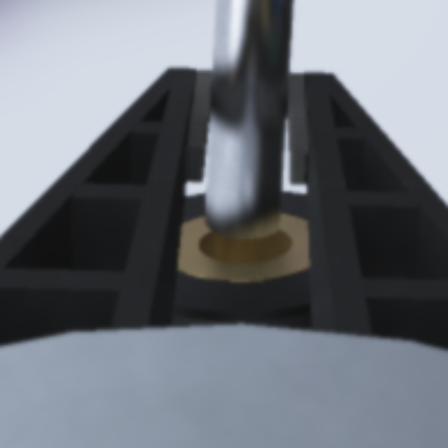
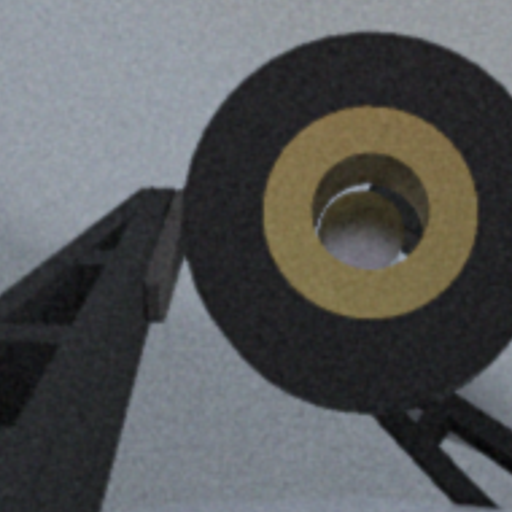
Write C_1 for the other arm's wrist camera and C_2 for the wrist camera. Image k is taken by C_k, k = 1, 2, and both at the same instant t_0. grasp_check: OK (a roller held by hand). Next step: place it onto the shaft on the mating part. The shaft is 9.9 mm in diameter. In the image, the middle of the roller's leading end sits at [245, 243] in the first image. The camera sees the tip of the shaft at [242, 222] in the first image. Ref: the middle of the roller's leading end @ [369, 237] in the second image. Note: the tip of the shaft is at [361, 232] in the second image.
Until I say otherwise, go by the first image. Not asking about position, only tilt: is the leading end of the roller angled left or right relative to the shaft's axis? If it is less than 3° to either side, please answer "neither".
Left

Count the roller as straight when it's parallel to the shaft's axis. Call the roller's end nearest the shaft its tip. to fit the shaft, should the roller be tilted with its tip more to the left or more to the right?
right

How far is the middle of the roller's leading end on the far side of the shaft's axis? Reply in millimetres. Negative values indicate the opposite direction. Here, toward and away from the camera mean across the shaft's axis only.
-1.4

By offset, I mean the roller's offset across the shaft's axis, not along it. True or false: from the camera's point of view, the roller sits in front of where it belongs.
True

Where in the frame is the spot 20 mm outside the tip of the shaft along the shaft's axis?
[234, 363]

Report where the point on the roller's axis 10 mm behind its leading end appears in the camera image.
[246, 314]

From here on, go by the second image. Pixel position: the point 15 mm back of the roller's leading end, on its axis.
[370, 210]

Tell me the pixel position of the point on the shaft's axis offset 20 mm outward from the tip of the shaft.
[368, 183]

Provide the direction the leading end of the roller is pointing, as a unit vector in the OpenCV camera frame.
[-0.01, 0.33, 0.95]

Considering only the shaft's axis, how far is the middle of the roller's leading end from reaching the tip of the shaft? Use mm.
2.2 mm

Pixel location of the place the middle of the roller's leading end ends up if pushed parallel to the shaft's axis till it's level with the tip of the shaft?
[368, 242]

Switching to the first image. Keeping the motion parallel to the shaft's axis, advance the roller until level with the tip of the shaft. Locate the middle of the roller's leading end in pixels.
[246, 227]

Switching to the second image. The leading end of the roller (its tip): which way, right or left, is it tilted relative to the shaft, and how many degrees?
Right, 2°

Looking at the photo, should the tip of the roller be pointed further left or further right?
It should be pointed further left.
